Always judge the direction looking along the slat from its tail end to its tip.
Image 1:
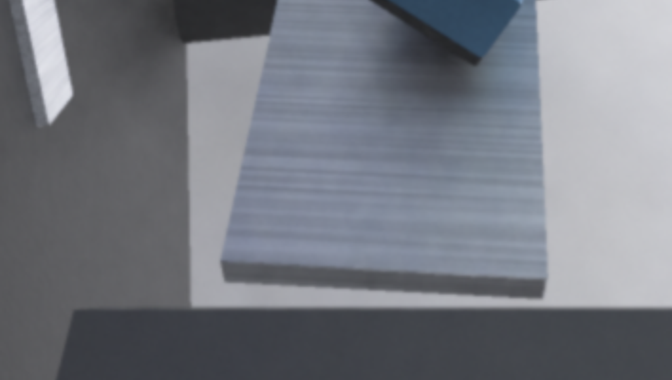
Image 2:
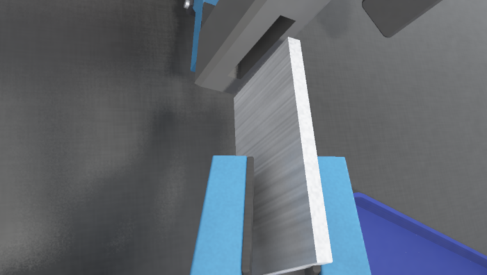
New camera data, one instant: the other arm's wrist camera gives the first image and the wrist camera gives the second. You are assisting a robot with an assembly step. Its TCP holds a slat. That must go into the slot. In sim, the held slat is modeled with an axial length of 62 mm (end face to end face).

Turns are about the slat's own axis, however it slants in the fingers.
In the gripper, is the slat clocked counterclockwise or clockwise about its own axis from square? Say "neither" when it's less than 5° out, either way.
clockwise
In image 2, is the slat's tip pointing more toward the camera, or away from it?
away
